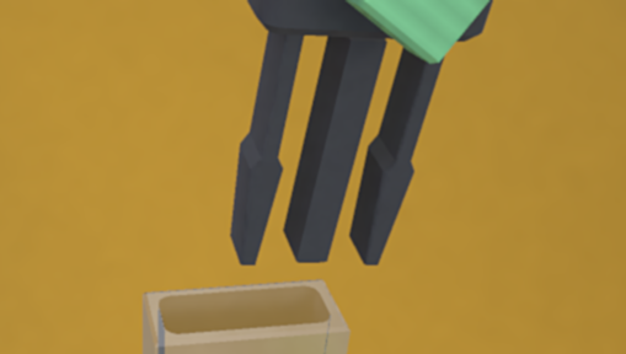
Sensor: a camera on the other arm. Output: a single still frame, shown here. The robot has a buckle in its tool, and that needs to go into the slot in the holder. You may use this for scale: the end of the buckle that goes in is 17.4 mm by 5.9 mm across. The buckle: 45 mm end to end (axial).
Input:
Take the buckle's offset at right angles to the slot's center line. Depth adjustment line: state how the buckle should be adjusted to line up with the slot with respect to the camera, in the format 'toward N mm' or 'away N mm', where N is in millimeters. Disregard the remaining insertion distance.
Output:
toward 3 mm
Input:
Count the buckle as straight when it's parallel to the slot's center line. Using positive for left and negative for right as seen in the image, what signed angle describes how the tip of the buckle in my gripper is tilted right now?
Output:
6°
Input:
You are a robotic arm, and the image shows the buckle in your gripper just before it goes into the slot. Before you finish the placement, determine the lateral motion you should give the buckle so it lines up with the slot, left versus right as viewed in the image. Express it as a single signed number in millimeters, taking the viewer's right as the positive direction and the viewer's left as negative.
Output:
-6 mm
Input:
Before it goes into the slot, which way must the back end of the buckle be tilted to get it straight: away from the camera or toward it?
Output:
The back end must be tilted 3° away from the camera.
